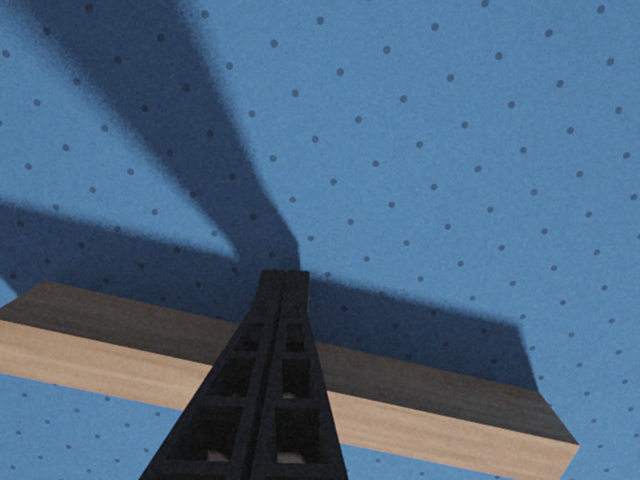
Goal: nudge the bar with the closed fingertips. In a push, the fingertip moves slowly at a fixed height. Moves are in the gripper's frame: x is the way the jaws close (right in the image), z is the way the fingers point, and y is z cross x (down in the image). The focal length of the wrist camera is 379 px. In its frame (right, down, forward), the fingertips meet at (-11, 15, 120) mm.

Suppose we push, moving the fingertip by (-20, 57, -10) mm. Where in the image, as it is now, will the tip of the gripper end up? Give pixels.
(230, 429)

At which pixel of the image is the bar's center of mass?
(296, 382)

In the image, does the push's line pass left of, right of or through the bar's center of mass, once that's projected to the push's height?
Left of it

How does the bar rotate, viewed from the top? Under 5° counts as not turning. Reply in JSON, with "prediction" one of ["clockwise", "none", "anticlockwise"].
{"prediction": "anticlockwise"}
